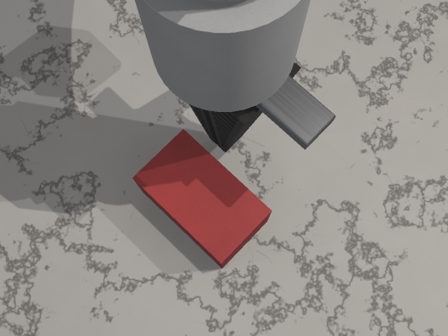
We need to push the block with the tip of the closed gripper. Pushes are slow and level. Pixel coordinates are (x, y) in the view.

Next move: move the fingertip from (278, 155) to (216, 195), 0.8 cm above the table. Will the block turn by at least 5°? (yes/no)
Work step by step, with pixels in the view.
In the view, it goes mostly left.
The center of mass is at (203, 200).
The push's line passes through the center of mass.
Pushing left, through the center of mass, slides it with almost no turn.
Answer: no
